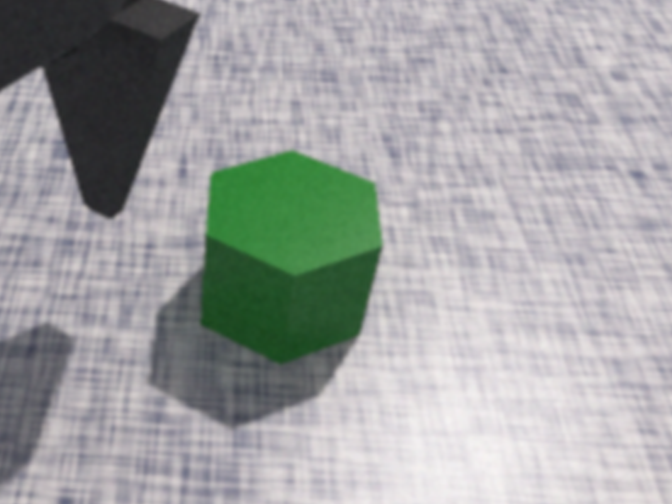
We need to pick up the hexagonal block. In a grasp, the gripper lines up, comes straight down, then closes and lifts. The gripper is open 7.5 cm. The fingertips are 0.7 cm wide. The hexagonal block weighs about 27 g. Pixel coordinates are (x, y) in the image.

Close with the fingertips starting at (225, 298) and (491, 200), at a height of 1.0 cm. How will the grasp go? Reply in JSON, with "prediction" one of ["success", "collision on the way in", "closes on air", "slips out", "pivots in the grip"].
{"prediction": "collision on the way in"}
